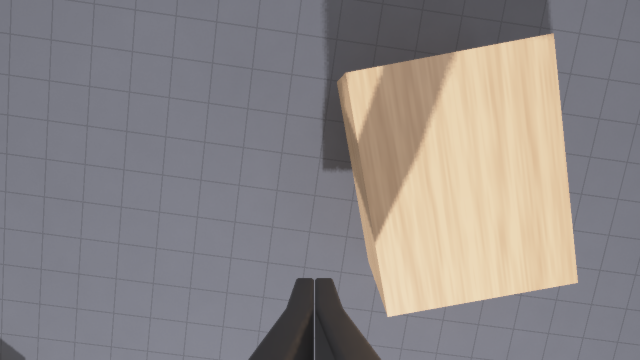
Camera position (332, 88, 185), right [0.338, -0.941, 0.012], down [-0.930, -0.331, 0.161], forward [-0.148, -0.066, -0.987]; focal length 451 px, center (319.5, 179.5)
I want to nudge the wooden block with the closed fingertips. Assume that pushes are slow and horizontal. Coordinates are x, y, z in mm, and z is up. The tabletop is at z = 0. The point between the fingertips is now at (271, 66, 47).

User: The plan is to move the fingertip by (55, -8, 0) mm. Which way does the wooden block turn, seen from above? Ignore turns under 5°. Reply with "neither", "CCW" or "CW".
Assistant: CW
